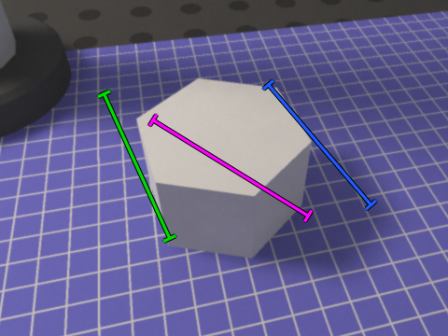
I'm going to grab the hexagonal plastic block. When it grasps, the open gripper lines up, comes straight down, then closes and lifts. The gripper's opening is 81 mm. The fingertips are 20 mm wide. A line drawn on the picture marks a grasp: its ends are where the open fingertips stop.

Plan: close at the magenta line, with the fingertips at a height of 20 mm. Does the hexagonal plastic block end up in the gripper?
Yes
